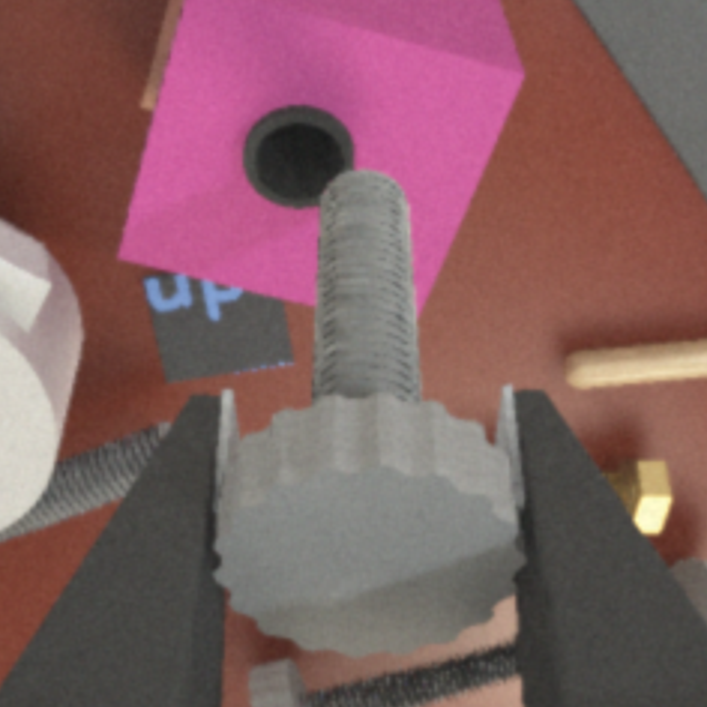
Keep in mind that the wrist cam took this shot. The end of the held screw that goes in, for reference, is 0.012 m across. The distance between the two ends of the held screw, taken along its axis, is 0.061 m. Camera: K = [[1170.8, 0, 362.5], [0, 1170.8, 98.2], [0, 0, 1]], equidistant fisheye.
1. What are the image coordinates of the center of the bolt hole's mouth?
[299, 162]
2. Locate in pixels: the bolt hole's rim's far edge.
[300, 199]
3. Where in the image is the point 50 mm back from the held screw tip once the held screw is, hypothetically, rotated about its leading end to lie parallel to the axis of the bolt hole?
[382, 483]
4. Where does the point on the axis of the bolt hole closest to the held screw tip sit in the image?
[298, 202]
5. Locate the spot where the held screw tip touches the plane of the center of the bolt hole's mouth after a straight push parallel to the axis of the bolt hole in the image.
[361, 165]
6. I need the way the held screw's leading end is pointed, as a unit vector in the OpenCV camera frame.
[-0.01, -0.48, 0.88]
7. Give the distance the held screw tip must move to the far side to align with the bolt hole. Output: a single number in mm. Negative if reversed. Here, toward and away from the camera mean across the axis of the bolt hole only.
-0.7
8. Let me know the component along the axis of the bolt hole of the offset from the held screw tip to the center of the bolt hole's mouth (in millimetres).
10.1 mm
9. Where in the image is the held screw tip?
[363, 205]
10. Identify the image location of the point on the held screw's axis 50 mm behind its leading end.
[367, 482]
